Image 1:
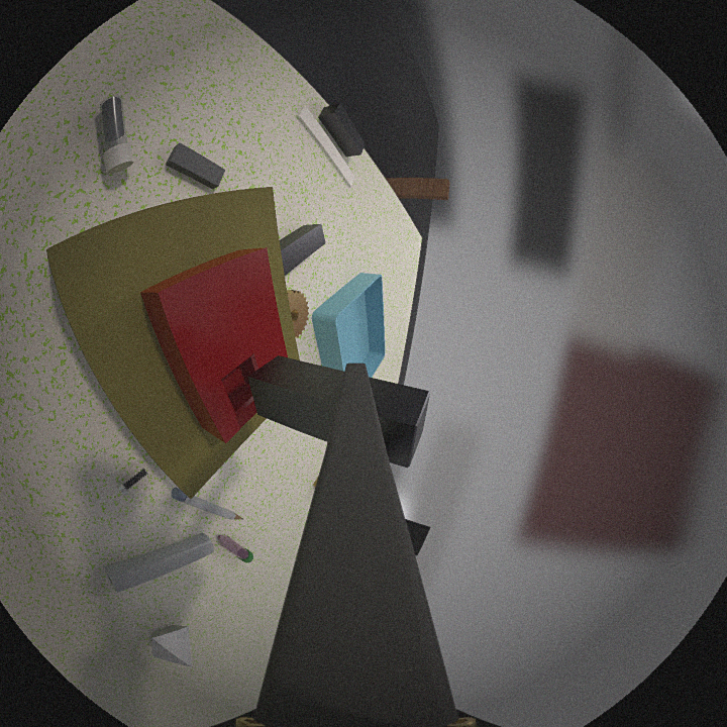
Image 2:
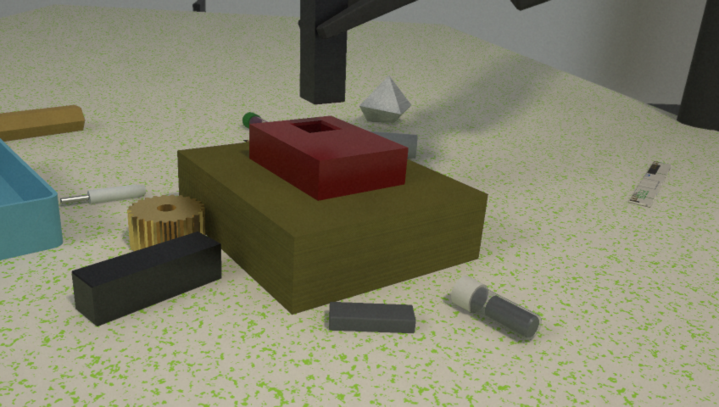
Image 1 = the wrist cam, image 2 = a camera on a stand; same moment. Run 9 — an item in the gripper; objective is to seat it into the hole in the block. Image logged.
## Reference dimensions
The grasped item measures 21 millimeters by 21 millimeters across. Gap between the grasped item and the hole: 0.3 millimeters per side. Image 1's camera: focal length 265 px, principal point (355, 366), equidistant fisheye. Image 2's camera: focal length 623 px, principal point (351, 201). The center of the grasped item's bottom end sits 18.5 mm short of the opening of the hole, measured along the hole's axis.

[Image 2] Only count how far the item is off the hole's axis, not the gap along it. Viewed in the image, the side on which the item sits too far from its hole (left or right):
Right

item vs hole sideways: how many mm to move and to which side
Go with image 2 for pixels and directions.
3.2 mm, left

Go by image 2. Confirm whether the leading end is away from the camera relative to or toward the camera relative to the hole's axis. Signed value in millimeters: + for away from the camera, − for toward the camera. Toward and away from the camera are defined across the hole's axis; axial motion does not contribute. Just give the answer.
-5.6

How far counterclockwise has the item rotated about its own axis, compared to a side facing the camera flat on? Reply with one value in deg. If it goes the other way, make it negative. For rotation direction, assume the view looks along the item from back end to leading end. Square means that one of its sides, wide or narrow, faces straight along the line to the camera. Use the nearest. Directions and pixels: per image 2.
26.2

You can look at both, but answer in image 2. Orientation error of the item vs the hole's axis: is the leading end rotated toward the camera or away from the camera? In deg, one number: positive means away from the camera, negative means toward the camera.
0.9

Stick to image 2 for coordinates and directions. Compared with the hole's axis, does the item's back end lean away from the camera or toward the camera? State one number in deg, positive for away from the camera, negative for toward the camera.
-0.9

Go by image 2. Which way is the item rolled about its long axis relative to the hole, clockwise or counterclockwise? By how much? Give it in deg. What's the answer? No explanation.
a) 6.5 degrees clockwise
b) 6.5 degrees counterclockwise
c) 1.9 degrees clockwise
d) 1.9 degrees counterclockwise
a

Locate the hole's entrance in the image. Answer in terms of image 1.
(244, 385)

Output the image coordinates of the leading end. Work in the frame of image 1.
(266, 384)

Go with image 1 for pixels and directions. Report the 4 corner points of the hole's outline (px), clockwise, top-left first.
(223, 380), (252, 357), (262, 389), (237, 412)

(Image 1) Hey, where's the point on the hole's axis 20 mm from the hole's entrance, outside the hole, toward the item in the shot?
(271, 396)

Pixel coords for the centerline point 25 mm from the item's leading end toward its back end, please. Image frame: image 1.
(310, 398)

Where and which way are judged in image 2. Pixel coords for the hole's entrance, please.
(315, 126)

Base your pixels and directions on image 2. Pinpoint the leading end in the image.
(322, 99)

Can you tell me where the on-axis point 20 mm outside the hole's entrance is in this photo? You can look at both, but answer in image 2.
(317, 95)

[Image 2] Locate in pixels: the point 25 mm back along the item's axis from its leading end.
(322, 59)

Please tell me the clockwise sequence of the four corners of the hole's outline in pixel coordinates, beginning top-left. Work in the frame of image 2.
(292, 123), (321, 120), (339, 128), (310, 132)

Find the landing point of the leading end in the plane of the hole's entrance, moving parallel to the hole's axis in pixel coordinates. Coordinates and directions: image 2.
(320, 128)

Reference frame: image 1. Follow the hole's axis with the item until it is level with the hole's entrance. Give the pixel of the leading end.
(241, 375)

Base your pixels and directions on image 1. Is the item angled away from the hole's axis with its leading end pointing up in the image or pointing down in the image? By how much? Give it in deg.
1.4 degrees down
